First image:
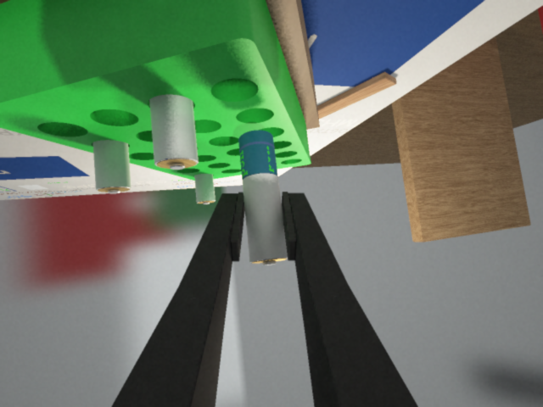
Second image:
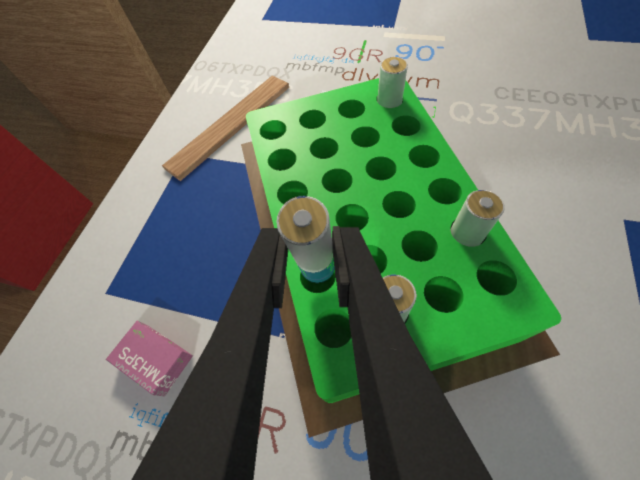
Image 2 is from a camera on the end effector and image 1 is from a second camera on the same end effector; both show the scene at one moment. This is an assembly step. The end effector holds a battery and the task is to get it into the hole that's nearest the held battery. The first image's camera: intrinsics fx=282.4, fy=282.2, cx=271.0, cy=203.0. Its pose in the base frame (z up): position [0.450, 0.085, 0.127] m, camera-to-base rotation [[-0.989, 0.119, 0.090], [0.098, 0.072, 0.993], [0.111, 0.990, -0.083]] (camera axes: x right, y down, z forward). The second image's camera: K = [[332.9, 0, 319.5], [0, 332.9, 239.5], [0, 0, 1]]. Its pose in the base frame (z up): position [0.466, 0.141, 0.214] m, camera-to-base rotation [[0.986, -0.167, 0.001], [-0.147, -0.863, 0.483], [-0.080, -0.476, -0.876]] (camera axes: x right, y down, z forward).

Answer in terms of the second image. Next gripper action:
Tilt the battery's back end 10° to the far side, pivoting on its leading end. Shift the battery 0.9 mm left and 0.8 mm to the near side. Then push it straight in.
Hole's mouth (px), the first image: [255, 116]
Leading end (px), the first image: [255, 138]
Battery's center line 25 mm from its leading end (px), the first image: [262, 196]
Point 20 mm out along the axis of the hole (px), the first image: [260, 163]
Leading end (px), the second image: [317, 265]
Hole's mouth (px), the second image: [317, 275]
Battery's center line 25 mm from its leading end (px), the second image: [311, 247]
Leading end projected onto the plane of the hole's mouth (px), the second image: [319, 273]
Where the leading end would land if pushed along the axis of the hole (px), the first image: [253, 117]
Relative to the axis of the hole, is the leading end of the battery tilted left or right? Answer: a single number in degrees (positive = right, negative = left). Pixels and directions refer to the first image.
0
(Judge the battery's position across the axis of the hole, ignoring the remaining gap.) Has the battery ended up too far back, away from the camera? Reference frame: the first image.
Yes
